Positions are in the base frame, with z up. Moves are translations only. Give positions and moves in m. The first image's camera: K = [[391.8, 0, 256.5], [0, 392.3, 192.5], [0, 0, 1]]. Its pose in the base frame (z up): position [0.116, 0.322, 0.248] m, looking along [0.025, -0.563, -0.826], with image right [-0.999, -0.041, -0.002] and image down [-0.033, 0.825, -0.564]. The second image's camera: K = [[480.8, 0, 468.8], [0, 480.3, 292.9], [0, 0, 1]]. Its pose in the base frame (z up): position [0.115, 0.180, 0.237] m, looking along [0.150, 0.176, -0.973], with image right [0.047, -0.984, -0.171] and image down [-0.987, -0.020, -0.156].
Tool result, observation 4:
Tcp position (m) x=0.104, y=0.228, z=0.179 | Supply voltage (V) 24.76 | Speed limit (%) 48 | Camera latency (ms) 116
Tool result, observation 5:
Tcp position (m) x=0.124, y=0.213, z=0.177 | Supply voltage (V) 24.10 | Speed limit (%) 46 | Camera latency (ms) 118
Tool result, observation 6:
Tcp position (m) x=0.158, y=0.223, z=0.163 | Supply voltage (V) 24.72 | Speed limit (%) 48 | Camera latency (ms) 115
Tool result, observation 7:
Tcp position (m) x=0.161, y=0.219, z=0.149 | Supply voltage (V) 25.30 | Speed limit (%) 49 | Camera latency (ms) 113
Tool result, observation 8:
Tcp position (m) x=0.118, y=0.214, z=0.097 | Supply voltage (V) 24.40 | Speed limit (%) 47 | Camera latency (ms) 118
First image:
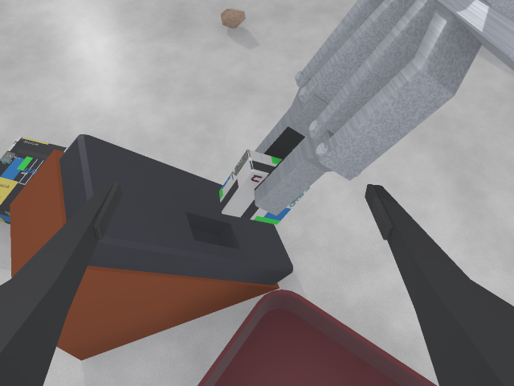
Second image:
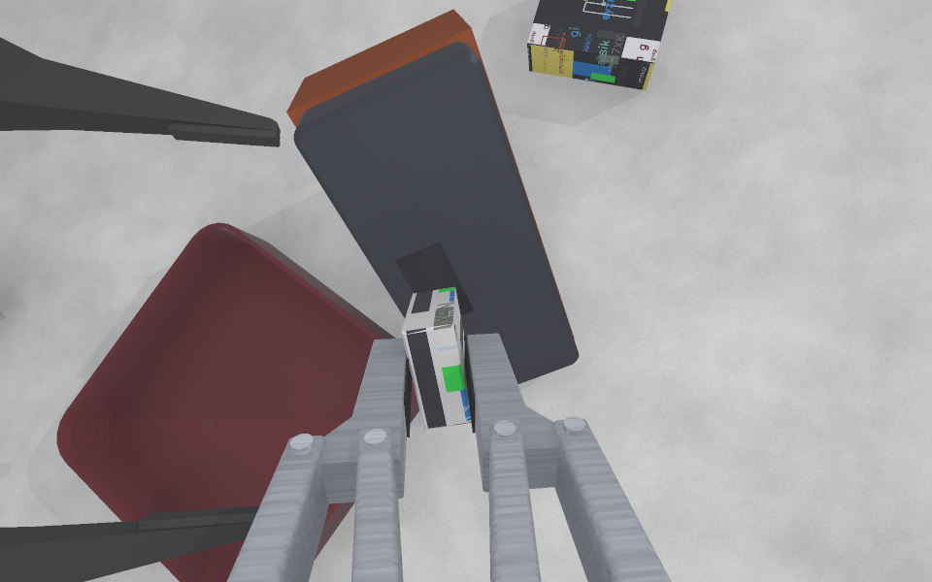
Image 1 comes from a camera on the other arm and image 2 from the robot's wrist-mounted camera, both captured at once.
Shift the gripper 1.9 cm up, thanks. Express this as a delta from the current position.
x=0.000, y=0.000, z=0.019

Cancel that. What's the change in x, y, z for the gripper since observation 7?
x=-0.043, y=-0.005, z=-0.052

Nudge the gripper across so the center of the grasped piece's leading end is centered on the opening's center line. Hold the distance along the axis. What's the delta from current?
x=0.002, y=0.000, z=0.002
